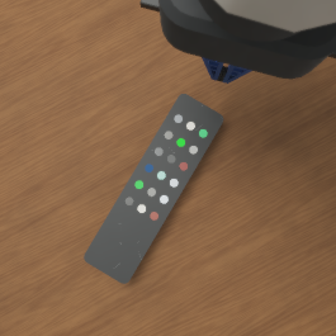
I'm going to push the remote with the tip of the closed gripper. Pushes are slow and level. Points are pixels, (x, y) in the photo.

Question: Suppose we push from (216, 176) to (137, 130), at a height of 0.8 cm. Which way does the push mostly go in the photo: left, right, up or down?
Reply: left

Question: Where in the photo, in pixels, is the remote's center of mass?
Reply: (154, 188)

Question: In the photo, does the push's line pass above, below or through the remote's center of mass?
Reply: Above it

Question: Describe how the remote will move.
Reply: It slides, and turns counterclockwise by about 40° (seen from above).
